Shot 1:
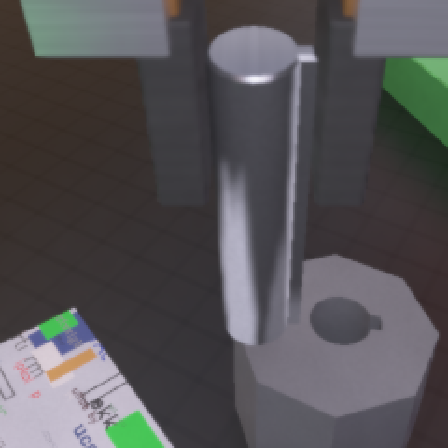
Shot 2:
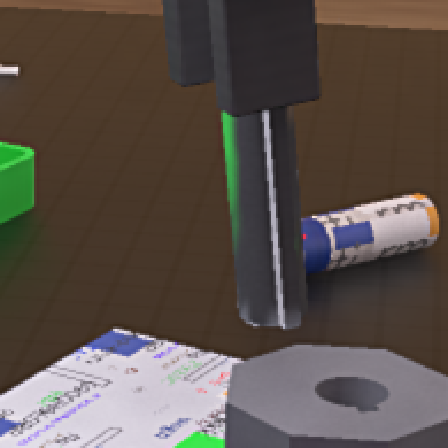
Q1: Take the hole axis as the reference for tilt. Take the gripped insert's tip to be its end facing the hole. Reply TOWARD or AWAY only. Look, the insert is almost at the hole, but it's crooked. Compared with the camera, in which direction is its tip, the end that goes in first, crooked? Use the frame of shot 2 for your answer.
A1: AWAY
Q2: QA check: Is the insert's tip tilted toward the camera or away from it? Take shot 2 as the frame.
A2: The tip is tilted 2° away from the camera.
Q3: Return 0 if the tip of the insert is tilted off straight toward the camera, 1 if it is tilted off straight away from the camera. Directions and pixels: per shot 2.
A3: 1
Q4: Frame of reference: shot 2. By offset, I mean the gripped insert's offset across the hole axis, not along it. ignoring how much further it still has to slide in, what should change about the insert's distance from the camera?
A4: make it closer
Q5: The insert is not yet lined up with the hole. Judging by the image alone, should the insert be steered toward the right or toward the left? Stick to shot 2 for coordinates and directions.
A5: Toward the right
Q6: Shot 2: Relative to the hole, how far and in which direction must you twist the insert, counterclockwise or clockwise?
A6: Twist it 5° clockwise.
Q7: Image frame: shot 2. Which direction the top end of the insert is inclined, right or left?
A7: It is inclined to the left.
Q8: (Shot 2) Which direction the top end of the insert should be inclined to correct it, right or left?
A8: It should be inclined to the right.
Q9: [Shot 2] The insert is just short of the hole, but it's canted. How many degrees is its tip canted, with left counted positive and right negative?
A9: -7°
